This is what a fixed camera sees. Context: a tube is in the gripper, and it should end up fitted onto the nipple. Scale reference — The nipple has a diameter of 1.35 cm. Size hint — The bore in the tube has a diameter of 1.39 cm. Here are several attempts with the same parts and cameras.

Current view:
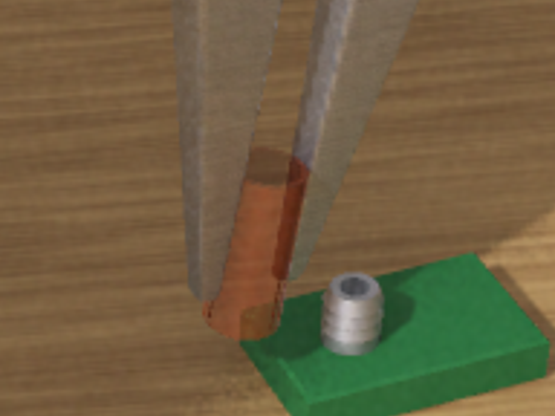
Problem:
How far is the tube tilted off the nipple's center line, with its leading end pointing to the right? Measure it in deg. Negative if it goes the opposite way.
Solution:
-7
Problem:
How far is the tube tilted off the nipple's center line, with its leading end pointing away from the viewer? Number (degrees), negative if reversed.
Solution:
-5
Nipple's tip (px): (354, 286)
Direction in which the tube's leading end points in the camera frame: [-0.07, 0.78, 0.62]

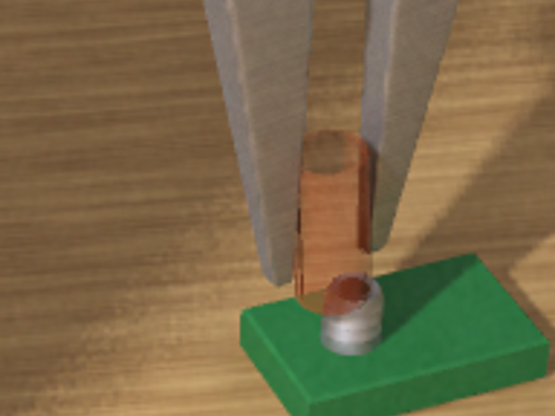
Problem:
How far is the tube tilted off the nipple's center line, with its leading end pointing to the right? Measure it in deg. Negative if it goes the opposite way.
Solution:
5
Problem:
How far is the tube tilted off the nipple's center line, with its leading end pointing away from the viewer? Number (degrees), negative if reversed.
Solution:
4
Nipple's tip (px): (354, 286)
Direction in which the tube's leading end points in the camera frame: [0.15, 0.70, 0.70]

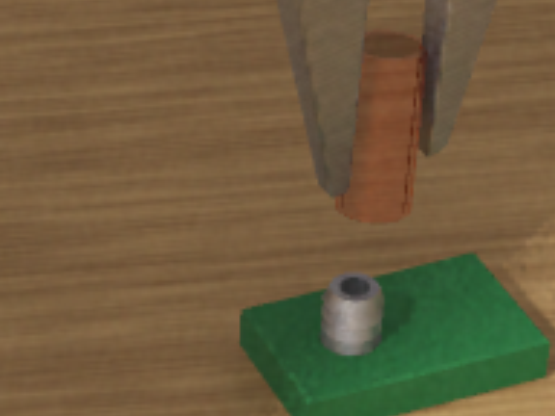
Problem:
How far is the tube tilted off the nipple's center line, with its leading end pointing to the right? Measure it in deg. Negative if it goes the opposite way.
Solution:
0
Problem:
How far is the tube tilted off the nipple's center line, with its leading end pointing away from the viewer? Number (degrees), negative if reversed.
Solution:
-10
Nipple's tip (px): (354, 286)
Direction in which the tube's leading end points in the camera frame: [0.01, 0.85, 0.53]

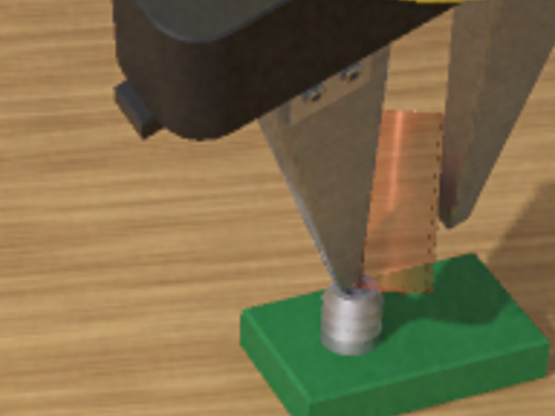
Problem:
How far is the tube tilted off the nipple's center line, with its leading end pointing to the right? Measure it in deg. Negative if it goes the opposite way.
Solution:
0
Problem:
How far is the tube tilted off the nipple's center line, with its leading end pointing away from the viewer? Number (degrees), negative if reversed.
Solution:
-33
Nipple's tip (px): (354, 286)
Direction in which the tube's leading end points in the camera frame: [-0.06, 0.98, 0.16]

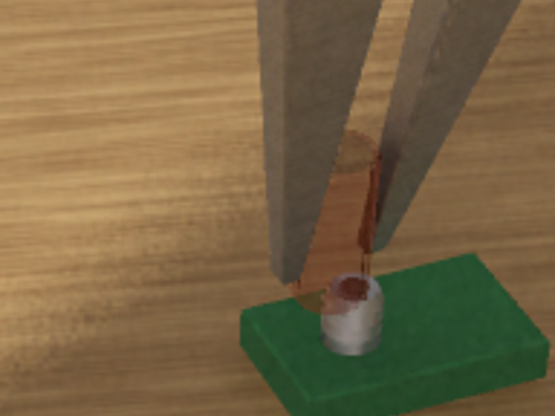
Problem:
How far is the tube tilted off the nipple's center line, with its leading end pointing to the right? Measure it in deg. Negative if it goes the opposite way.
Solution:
0
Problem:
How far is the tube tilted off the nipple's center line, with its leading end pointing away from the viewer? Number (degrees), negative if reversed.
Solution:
4
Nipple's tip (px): (354, 286)
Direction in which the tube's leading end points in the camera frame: [0.06, 0.69, 0.72]

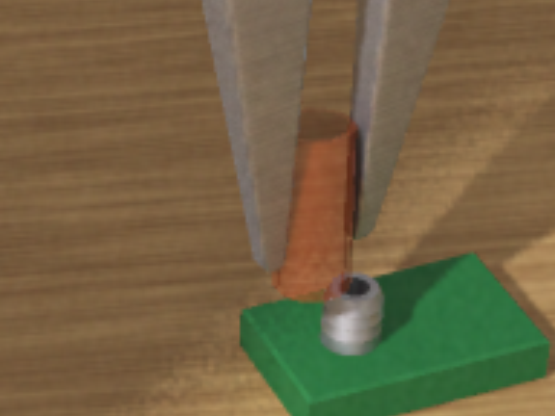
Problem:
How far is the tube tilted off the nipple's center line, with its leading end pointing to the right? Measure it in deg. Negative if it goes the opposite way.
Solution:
2
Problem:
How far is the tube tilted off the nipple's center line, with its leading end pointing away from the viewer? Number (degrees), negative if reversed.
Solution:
-8
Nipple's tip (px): (354, 286)
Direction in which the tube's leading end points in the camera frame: [0.07, 0.83, 0.56]

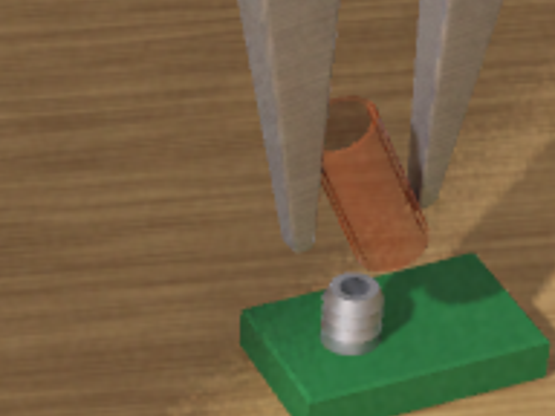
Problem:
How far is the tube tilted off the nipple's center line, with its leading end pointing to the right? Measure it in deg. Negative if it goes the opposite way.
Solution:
20
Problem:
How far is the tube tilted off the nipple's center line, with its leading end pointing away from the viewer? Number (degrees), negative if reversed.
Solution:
13
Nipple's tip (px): (354, 286)
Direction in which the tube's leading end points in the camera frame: [0.43, 0.57, 0.71]

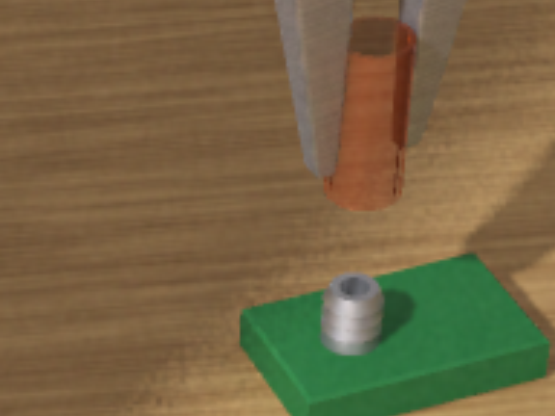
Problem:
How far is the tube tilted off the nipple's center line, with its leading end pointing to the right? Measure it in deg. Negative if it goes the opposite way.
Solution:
0
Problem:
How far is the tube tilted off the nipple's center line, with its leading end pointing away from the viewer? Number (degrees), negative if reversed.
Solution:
0
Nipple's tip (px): (354, 286)
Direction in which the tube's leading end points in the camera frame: [0.05, 0.74, 0.67]
